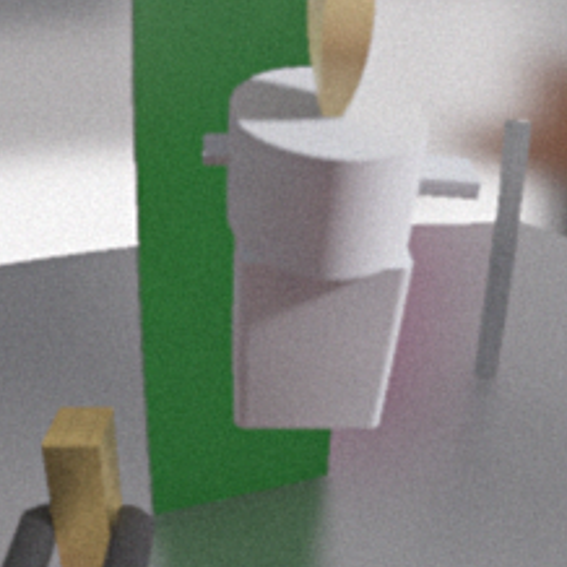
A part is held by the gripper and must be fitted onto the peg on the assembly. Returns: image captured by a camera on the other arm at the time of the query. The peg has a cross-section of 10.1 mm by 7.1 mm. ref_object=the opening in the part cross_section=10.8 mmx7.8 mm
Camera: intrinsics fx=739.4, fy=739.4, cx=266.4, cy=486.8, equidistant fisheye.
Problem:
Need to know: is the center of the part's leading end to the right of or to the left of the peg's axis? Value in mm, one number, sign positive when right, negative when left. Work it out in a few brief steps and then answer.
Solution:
Leading end at (301, 372), peg at (78, 425)
Gap along the axis ≈ 5.2 mm
Pushed straight on, it lands at (299, 409)
Its miss has a component of 223.0 px right
Scale that way ≈ 8.03 px/mm
Offset = 223.0 / 8.03 = 27.8 mm
Answer: 27.8
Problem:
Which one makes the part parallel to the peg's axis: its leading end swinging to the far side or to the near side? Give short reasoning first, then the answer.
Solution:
If it were straight, the part would be seen about 66° from end-on
It's seen about 49° from end-on
Its rear end leans 66 - 49 = 17° to the near side, so its leading end points to the far side
Answer: near side
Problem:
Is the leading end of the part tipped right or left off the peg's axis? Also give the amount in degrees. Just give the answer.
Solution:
0°
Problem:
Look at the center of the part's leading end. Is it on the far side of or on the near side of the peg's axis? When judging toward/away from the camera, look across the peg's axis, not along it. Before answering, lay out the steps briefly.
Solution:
Leading end at (301, 372), peg at (78, 425)
Gap along the axis ≈ 5.2 mm
Pushed straight on, it lands at (299, 409)
Its miss has a component of 8.0 px to the far side
Scale that way ≈ 3.72 px/mm
Offset = 8.0 / 3.72 = 2.2 mm
Answer: far side
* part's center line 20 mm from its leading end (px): (316, 233)
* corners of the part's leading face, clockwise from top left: (232, 322), (357, 325), (379, 430), (234, 429)
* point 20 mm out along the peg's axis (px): (63, 269)
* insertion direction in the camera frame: [-0.02, 0.84, 0.55]
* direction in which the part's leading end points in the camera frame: [-0.05, 0.64, 0.77]
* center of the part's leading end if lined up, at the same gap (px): (74, 387)
